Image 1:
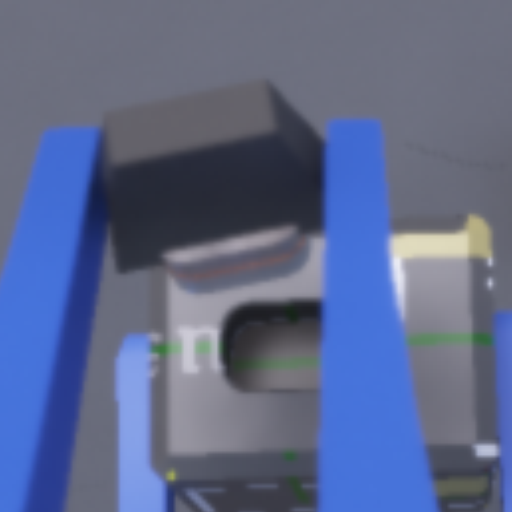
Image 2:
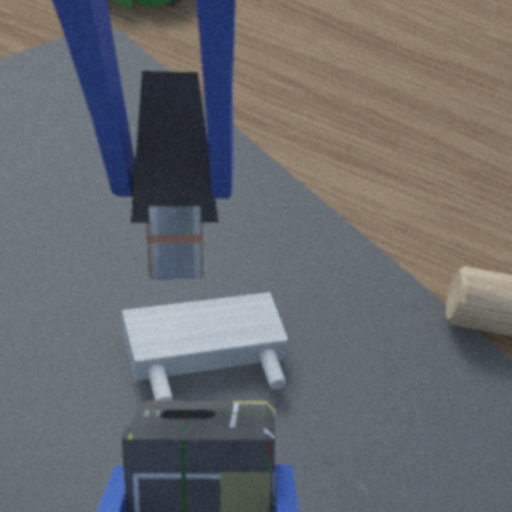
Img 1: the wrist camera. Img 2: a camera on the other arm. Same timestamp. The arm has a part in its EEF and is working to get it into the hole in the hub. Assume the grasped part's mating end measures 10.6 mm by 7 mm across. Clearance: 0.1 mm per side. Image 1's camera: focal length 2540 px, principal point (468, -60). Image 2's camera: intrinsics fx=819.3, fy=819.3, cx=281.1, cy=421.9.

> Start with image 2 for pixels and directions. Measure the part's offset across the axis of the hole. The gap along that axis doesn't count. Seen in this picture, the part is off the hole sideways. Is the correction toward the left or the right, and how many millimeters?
Toward the right, 1.5 mm
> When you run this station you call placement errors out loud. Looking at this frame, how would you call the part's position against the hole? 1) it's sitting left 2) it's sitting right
1
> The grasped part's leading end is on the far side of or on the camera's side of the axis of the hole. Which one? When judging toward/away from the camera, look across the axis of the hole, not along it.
far side
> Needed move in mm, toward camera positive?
3.9 mm
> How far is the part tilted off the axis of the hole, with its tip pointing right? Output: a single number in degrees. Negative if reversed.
0
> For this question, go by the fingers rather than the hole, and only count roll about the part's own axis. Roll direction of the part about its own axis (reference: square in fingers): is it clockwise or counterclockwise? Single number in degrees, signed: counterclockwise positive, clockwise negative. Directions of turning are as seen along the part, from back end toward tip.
10
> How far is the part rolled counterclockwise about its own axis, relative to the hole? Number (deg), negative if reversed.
10
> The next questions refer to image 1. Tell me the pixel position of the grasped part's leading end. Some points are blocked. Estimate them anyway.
(237, 240)
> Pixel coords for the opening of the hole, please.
(287, 345)
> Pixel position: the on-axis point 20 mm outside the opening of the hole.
(271, 304)
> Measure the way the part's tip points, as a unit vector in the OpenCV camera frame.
[-0.01, 0.31, 0.95]
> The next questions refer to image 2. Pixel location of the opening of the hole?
(188, 413)
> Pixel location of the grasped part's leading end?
(176, 277)
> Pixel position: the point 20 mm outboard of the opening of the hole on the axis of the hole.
(185, 314)
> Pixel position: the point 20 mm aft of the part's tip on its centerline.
(172, 169)
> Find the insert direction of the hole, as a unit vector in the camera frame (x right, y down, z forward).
[-0.01, 0.95, 0.30]
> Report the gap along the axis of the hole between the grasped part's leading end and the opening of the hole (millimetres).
26.6
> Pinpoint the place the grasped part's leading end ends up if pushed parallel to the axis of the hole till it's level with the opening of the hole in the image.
(180, 408)
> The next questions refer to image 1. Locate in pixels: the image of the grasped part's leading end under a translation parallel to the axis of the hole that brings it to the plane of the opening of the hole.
(262, 302)
